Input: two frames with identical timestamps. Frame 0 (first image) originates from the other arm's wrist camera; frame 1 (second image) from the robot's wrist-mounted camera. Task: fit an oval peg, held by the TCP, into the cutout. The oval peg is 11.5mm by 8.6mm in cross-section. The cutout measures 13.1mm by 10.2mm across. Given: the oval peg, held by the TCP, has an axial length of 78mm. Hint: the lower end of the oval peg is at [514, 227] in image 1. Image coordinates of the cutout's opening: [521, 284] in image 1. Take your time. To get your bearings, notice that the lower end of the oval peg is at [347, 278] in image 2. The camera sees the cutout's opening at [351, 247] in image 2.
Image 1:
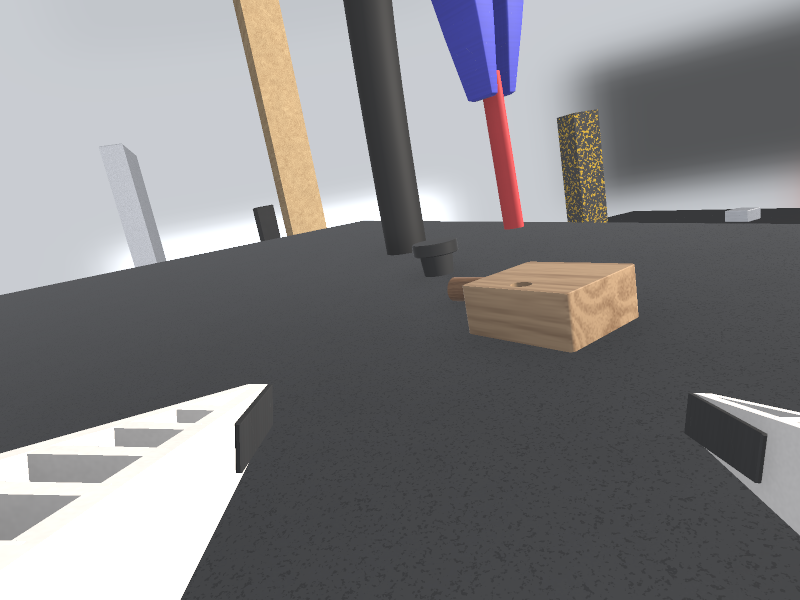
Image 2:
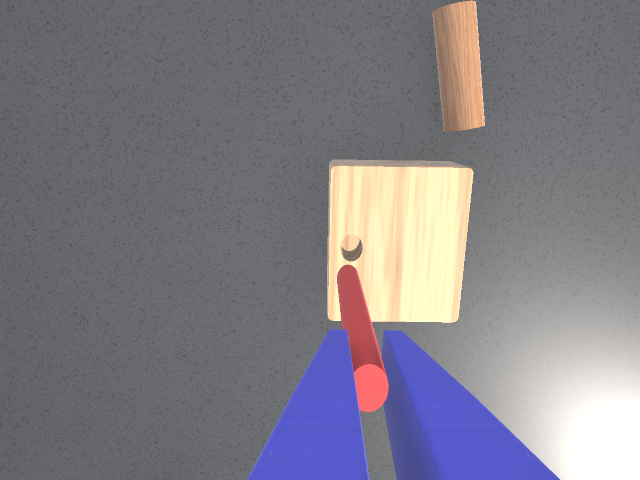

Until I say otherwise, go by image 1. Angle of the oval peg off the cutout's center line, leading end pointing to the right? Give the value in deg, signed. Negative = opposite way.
1.8

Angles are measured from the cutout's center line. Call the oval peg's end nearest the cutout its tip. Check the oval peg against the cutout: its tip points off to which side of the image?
Right

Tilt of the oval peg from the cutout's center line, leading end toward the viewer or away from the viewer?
toward

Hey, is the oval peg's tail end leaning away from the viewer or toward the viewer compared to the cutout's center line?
away

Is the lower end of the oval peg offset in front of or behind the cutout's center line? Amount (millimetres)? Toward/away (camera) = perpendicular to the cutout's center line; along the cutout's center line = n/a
4.7 mm in front
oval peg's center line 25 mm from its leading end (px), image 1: [506, 180]
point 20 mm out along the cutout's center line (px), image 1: [516, 248]
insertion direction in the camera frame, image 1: [0.18, 0.96, 0.22]
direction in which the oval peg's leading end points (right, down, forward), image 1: [0.20, 0.96, 0.18]
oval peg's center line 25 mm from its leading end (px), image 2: [352, 301]
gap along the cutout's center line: 32.0 mm
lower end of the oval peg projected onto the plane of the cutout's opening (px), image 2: [343, 254]
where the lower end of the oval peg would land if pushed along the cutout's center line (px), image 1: [521, 286]
